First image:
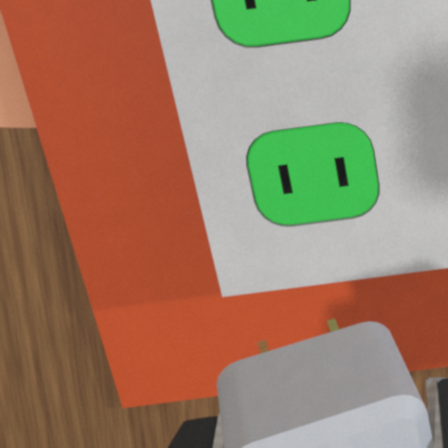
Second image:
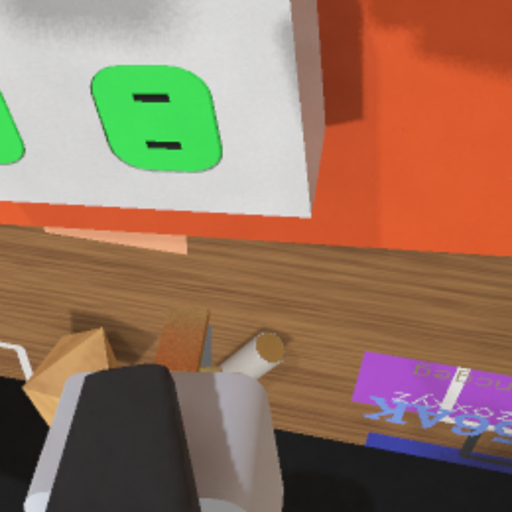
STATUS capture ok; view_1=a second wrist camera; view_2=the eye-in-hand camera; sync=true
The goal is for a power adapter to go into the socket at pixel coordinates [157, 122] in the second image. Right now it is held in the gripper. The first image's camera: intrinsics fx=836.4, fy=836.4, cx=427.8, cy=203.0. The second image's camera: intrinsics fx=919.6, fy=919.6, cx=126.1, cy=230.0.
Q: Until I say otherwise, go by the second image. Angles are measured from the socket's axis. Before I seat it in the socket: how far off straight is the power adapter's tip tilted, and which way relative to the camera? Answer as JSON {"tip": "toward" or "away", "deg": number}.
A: {"tip": "away", "deg": 15.2}

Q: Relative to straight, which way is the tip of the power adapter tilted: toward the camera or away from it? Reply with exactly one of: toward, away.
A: away

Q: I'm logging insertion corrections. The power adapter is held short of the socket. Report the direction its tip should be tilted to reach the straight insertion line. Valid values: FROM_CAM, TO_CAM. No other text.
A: TO_CAM

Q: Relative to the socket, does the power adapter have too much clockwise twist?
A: No.

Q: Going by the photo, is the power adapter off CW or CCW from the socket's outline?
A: It's off 2.8° CCW.

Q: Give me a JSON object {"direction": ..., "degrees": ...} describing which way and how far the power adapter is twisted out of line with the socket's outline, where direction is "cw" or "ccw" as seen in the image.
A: {"direction": "ccw", "degrees": 2.8}

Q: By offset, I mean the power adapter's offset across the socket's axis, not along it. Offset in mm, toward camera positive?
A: 4.3 mm

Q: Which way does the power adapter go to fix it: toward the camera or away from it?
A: Away from the camera, 4.3 mm.

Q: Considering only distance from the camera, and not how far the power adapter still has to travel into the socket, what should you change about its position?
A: Move it farther from the camera

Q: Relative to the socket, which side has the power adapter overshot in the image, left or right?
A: Right
